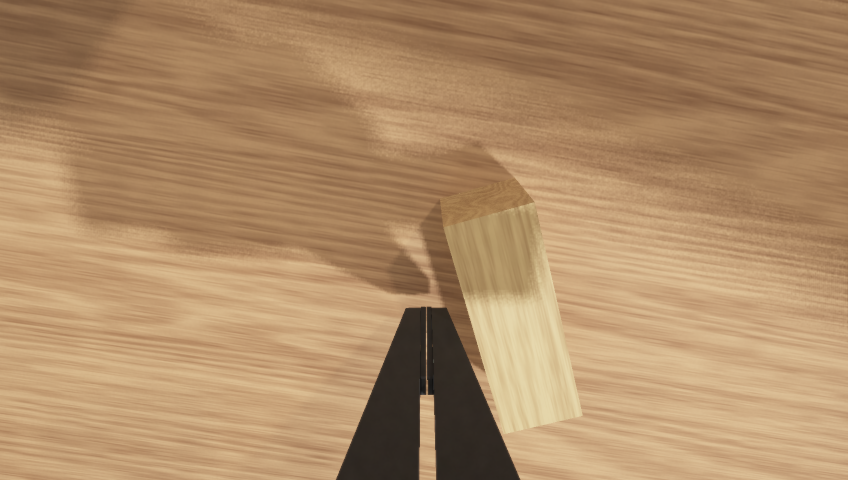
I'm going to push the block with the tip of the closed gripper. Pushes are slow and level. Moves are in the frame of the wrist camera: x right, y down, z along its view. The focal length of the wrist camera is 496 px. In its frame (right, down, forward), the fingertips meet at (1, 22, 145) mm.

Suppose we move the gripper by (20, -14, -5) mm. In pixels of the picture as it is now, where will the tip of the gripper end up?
(496, 266)

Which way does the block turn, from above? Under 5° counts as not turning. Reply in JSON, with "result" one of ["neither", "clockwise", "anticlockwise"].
{"result": "clockwise"}

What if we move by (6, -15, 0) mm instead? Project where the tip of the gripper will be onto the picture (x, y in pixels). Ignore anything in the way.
(447, 263)

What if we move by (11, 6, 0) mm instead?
(464, 334)

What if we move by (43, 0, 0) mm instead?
(572, 313)
